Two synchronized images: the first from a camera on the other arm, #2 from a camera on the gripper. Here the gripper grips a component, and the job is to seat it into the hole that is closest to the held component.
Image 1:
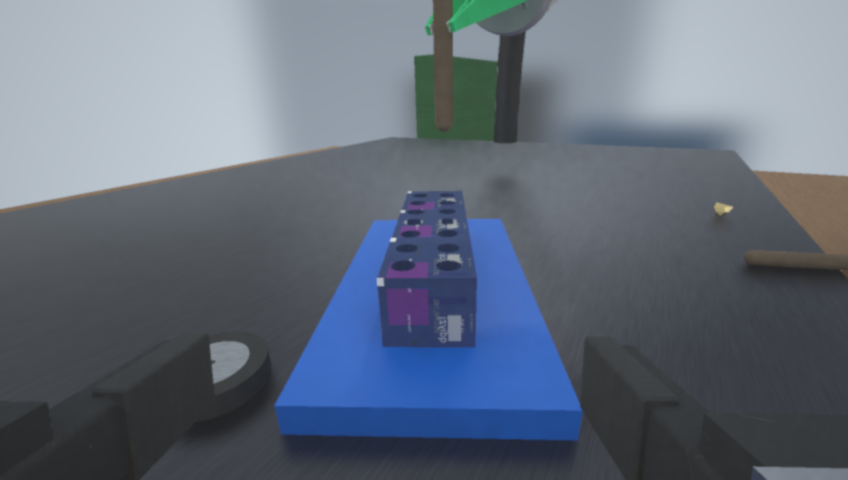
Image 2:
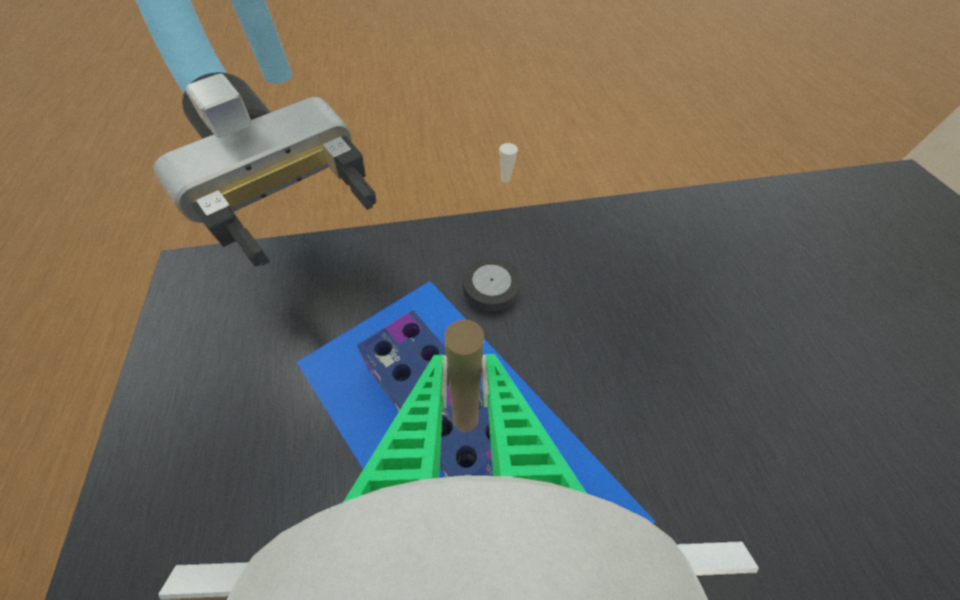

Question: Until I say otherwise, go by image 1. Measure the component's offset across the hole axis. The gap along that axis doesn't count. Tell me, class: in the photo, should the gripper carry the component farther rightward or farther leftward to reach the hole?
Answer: It should carry it farther rightward.
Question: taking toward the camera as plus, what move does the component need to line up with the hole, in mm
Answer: -2 mm
